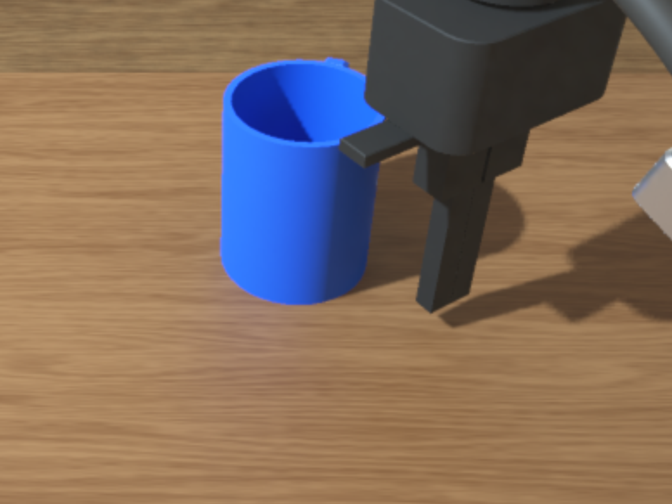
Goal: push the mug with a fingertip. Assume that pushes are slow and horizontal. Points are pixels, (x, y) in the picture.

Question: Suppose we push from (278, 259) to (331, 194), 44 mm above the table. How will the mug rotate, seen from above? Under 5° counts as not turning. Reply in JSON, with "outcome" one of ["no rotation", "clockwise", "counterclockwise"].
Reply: {"outcome": "counterclockwise"}
